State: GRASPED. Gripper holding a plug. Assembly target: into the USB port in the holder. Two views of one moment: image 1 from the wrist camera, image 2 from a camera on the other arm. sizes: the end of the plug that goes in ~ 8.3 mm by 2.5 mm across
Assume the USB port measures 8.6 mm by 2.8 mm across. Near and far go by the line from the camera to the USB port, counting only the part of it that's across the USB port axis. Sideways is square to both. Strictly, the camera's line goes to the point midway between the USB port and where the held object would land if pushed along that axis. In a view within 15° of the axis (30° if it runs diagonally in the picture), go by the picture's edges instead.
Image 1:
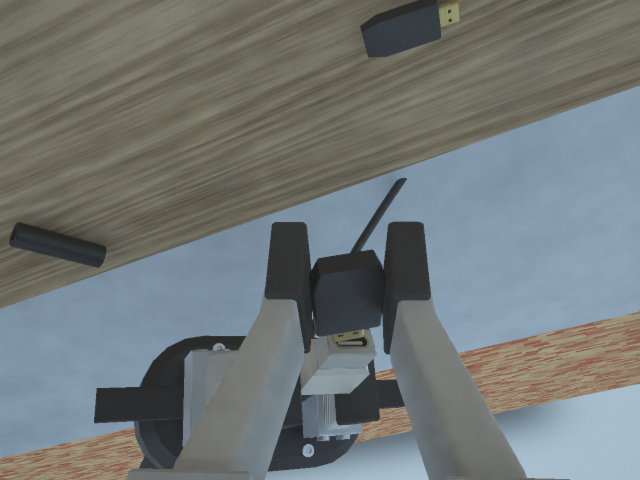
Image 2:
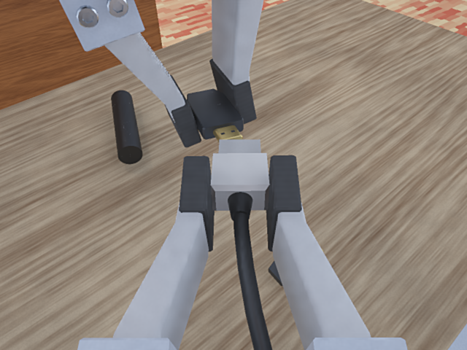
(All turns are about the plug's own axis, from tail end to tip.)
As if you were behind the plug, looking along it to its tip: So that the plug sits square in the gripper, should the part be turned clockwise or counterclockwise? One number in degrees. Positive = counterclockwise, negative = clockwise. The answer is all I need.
-11
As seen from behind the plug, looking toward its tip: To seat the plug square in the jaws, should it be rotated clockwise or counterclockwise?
clockwise
